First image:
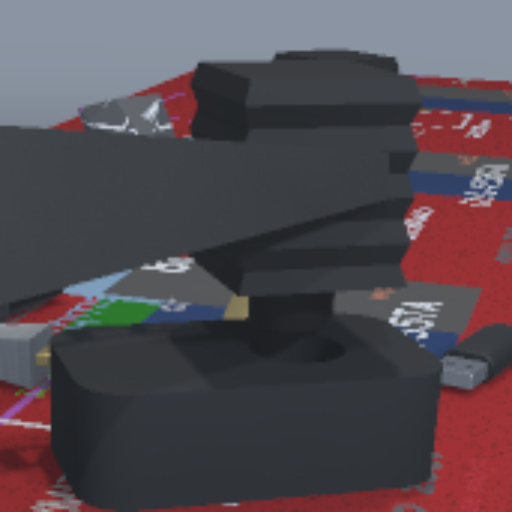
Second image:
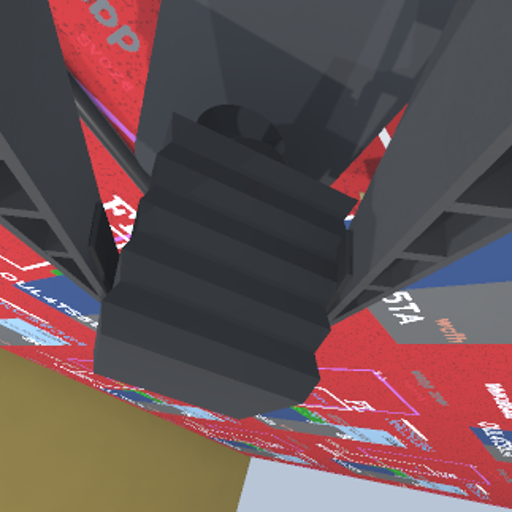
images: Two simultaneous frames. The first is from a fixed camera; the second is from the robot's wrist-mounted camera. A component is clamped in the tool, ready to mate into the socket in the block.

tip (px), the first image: (290, 321)
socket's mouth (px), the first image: (296, 347)
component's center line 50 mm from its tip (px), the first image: (301, 99)
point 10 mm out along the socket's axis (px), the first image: (299, 305)
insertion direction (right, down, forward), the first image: [-0.03, 0.91, 0.42]
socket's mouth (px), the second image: (239, 143)
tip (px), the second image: (250, 167)
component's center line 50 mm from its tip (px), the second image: (193, 358)
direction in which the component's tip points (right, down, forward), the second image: [0.25, -0.92, 0.29]
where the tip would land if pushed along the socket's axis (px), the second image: (256, 151)
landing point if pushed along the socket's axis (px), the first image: (289, 342)

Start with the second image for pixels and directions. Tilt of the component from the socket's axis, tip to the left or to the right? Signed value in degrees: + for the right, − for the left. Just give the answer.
-1

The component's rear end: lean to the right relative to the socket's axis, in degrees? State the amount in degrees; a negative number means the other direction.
1

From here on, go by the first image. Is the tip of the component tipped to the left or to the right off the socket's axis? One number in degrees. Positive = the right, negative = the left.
1
